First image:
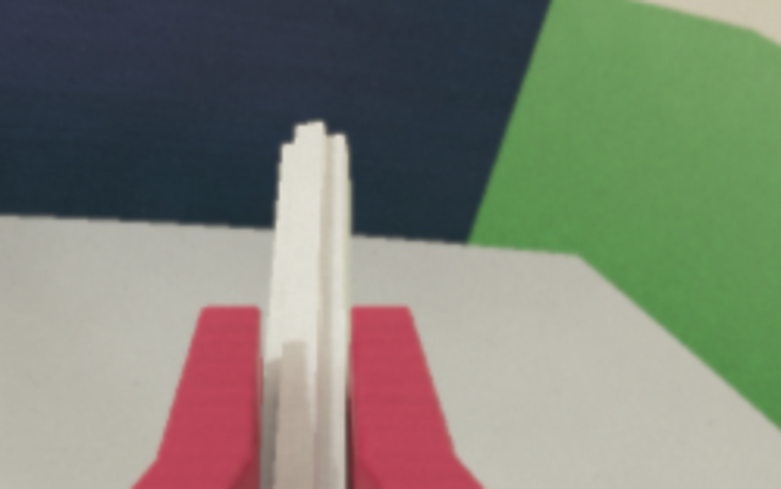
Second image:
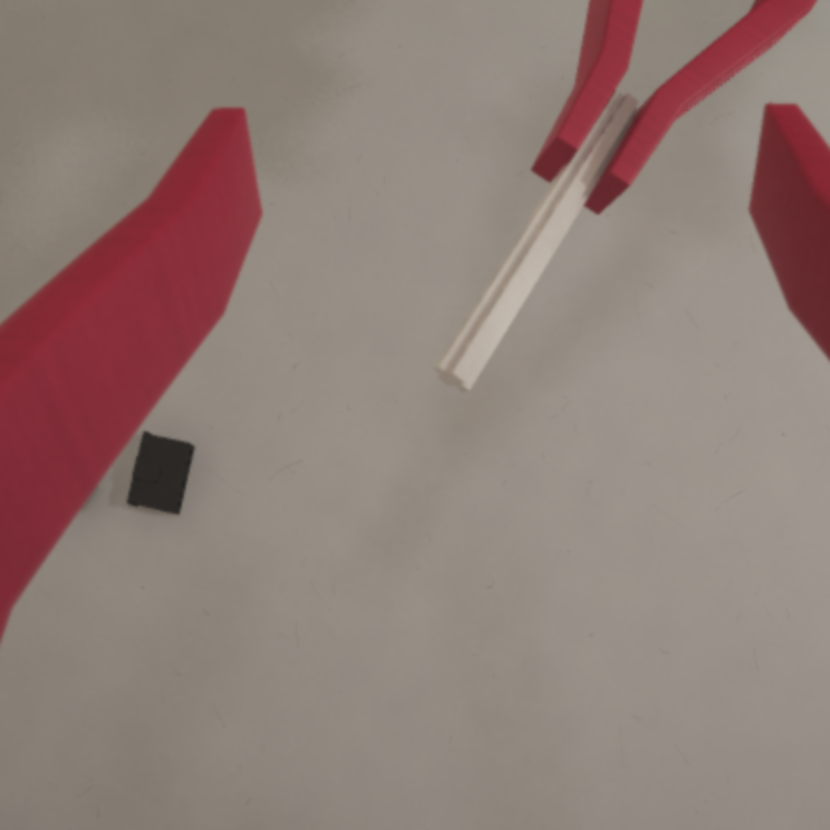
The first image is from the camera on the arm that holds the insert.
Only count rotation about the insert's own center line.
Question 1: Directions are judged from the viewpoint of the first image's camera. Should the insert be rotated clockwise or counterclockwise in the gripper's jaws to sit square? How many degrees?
12° clockwise

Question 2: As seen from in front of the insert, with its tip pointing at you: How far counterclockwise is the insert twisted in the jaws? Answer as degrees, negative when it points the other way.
-12
